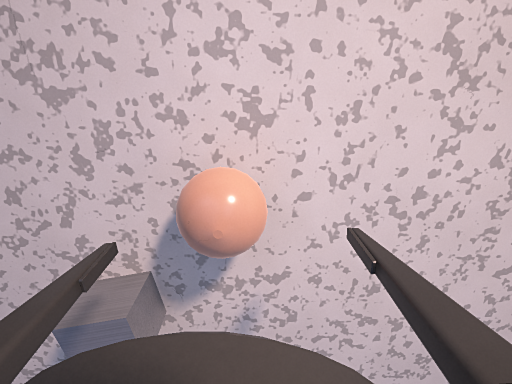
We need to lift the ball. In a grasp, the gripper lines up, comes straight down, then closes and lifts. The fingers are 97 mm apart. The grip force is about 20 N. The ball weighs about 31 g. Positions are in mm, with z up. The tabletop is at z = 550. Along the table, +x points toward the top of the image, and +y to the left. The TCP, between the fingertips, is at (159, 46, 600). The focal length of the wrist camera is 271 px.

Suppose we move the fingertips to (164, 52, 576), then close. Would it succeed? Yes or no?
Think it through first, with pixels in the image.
Open fingertips: (123, 211) and (317, 200)
Their height above the table: 26 mm
Way in: clear.
The fingers overlap it by 20 mm from their tips.
Width at the pads: 44 mm
Once gripped, the pads press on it about 15° from head-on.
Weight: about 31 g
Center of mass: (222, 212), 5 mm horizontally from the middle of where it's gripped
The pads can hold that.
Answer: Yes

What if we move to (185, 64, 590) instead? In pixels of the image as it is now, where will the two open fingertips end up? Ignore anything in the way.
(73, 178) and (302, 165)

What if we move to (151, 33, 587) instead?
(160, 243) and (361, 231)

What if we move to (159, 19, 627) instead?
(162, 288) and (452, 270)

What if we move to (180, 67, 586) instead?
(74, 186) and (292, 173)

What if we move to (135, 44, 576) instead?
(148, 260) and (328, 248)

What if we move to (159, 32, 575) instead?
(166, 219) and (355, 207)
